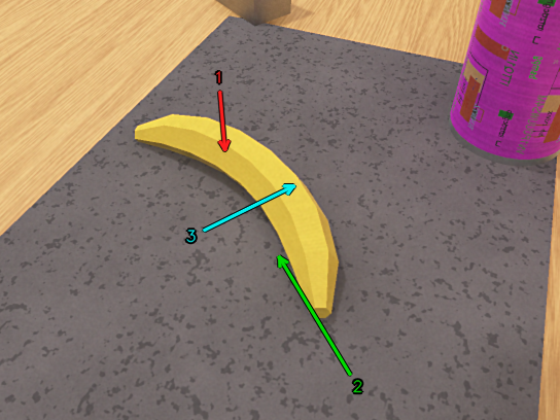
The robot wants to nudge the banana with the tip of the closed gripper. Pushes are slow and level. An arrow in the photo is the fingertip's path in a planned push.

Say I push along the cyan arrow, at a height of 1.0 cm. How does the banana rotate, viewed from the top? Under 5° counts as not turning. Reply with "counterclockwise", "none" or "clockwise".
counterclockwise
